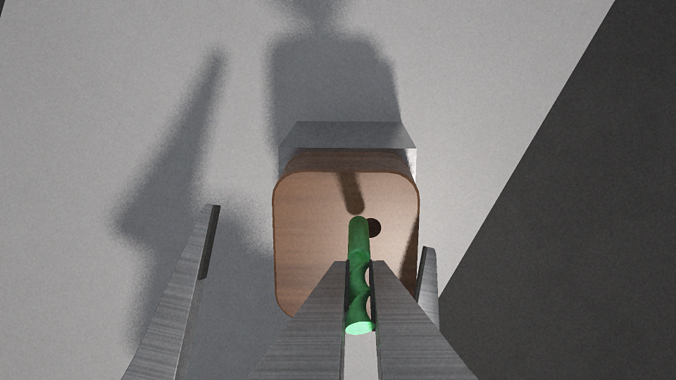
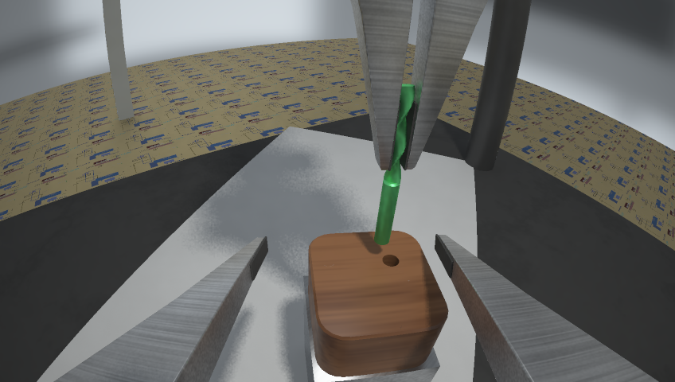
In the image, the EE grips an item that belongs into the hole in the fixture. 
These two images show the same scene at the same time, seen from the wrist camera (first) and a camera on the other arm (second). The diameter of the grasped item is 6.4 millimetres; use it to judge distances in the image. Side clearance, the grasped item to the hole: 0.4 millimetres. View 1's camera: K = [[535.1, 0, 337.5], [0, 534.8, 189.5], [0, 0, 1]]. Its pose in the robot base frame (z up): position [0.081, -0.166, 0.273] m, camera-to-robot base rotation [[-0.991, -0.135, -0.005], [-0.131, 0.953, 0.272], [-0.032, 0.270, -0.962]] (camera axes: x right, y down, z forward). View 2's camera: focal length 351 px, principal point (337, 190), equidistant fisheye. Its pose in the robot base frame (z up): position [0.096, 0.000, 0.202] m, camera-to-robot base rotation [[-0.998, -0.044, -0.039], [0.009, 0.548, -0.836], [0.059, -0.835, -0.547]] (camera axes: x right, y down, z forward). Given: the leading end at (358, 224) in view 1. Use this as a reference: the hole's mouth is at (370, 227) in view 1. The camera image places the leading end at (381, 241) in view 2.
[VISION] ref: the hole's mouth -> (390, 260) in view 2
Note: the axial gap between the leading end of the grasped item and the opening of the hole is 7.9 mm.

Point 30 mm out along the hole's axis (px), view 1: (373, 263)
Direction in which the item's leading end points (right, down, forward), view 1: [0.03, -0.27, 0.96]
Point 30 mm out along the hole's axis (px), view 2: (402, 202)
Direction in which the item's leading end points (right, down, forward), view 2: [-0.06, 0.84, 0.55]
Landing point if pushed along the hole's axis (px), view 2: (378, 254)
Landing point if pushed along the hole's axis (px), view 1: (358, 216)

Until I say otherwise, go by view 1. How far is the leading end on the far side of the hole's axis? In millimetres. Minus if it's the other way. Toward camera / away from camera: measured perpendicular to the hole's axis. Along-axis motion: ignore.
-4

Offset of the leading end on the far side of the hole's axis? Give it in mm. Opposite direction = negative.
-4

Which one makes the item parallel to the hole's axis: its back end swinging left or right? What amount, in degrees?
0°

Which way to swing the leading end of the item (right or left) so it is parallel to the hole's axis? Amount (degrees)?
0°

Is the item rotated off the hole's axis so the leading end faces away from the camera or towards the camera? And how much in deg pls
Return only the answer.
0°

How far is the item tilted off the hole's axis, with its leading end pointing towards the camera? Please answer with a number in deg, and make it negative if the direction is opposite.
0

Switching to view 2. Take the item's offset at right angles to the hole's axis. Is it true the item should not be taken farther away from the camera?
Yes

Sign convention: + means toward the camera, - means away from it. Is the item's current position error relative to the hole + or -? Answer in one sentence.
The error is -.

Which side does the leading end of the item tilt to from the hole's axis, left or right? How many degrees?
0°

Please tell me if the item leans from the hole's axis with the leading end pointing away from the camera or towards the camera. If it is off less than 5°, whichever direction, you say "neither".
neither
